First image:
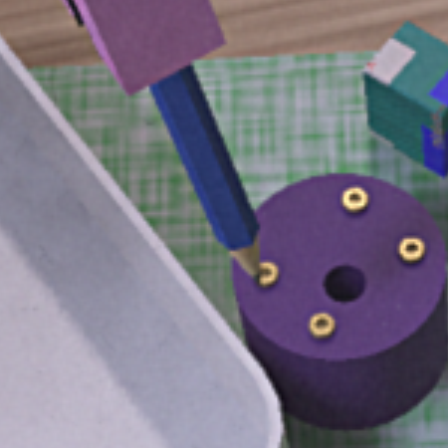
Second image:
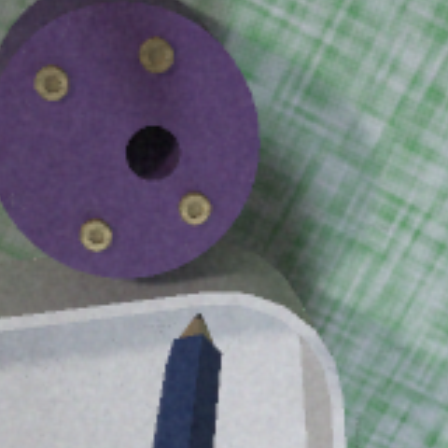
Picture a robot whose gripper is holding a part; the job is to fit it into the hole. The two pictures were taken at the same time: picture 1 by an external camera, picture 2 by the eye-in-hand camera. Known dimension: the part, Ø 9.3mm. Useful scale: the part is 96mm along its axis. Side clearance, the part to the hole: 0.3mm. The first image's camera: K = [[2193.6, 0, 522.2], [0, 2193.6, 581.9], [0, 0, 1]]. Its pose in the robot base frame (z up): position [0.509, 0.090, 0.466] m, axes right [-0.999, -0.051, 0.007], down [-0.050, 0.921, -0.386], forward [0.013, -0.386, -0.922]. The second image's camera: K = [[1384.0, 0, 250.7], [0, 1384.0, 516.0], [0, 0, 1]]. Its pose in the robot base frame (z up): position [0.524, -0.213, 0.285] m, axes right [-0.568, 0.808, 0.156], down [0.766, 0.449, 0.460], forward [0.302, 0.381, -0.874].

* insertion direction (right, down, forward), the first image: [-0.01, 0.39, 0.92]
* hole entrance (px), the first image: (344, 283)
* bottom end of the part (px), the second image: (199, 315)
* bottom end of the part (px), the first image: (259, 282)
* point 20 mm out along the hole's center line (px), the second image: (164, 181)
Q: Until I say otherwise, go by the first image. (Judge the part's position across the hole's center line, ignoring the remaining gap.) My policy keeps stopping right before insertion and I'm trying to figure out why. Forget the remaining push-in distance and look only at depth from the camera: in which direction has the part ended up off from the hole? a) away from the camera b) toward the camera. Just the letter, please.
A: b
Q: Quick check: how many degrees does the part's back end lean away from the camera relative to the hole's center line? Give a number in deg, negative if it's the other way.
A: 8
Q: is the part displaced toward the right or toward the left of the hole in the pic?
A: toward the left
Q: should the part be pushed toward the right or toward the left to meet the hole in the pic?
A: toward the right
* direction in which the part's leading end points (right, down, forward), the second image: [0.02, -0.53, 0.85]
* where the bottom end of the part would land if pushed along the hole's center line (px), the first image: (272, 343)
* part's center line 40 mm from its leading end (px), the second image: (185, 428)
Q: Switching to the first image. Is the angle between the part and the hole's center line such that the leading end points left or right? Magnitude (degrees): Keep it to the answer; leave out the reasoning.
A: right, 8°
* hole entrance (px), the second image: (153, 153)
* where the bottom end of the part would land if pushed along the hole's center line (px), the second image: (181, 268)
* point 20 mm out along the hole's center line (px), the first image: (338, 236)
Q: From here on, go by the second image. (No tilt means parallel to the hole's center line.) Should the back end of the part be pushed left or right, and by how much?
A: Right, 11°
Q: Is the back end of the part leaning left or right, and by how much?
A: Left, 11°
